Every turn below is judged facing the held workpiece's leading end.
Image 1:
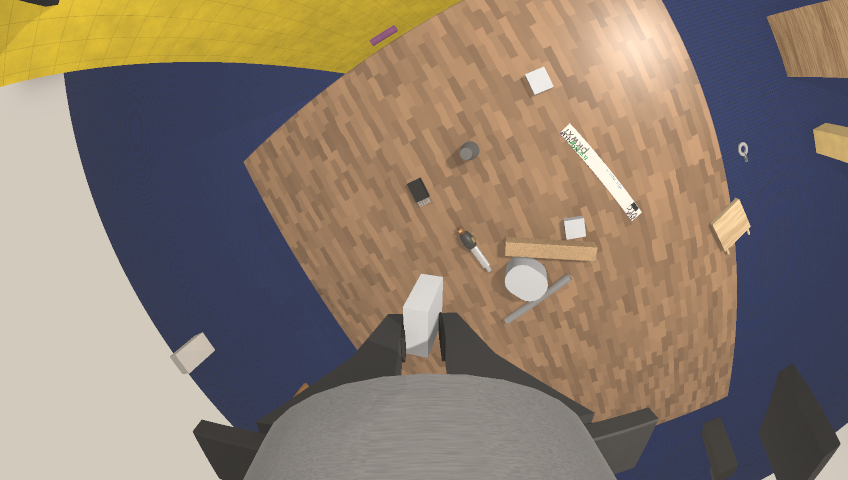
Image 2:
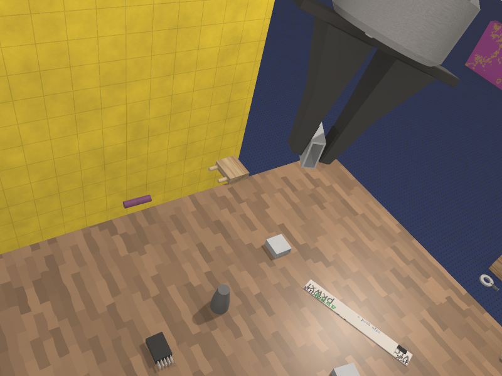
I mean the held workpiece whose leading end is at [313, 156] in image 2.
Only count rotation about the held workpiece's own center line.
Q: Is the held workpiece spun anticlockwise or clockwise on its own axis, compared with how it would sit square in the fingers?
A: Anticlockwise
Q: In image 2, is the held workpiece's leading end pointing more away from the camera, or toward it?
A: Toward
